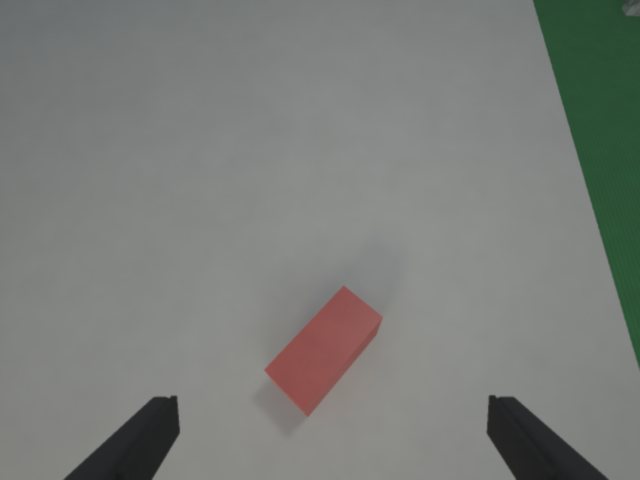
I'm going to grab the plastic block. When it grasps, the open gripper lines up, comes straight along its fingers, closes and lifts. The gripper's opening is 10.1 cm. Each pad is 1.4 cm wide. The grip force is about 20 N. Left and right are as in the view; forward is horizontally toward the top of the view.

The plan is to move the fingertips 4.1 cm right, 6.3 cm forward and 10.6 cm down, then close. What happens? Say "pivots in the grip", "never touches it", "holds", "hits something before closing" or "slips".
hits something before closing

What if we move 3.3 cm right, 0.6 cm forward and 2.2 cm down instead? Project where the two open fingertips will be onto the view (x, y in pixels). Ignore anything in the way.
(286, 401) and (549, 401)

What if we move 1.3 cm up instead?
(163, 409) and (504, 409)
